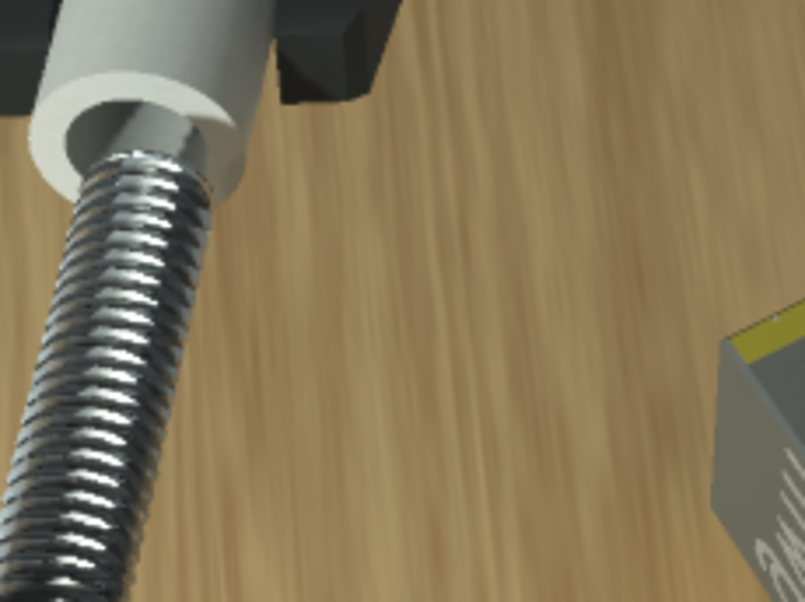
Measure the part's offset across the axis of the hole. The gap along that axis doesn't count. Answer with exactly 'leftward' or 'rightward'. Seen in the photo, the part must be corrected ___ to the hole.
leftward

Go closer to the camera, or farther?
Farther.
